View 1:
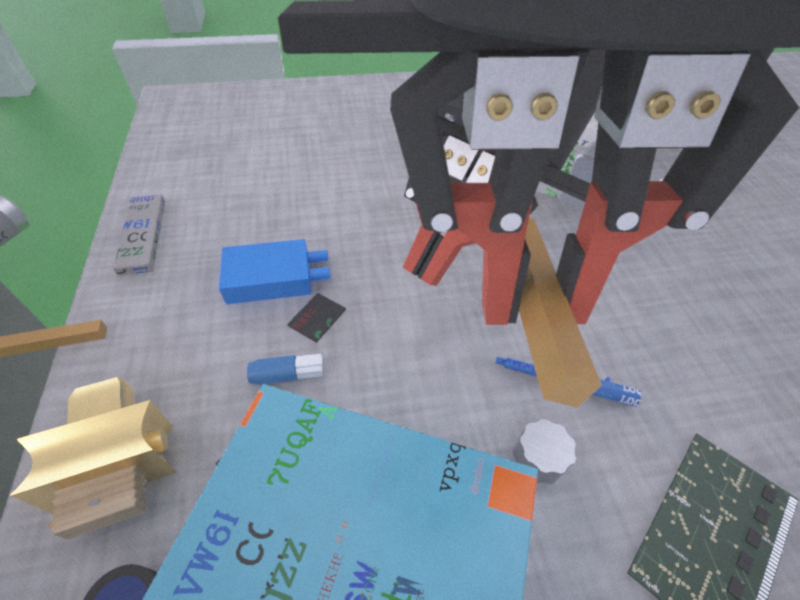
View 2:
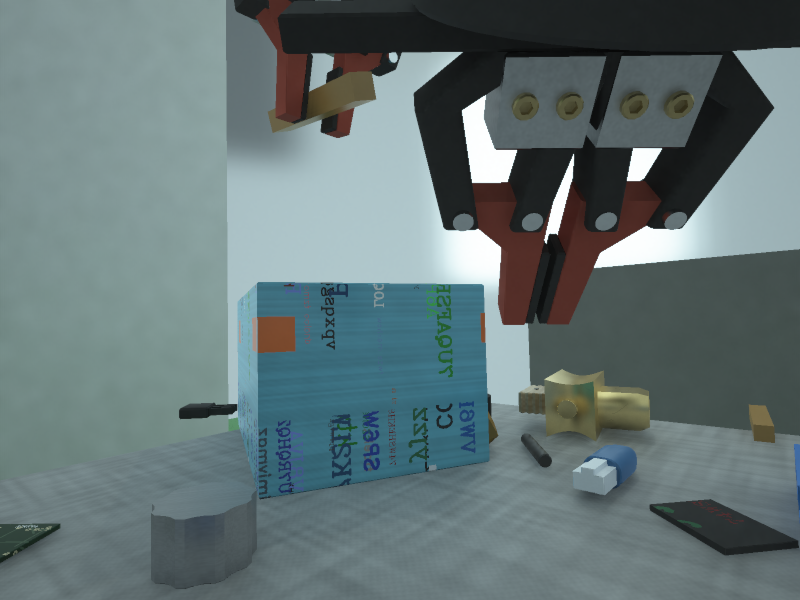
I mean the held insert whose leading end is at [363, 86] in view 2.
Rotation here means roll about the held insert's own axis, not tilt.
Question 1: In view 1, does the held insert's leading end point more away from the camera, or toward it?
Away
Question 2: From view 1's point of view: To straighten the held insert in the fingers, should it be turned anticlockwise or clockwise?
Anticlockwise
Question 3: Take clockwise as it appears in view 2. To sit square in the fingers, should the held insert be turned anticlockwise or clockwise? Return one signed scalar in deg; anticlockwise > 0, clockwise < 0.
-22
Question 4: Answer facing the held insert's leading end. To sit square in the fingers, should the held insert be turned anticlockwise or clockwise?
Clockwise
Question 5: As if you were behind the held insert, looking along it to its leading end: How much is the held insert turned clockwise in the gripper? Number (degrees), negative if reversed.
22
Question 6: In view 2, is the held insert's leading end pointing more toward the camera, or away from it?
Toward
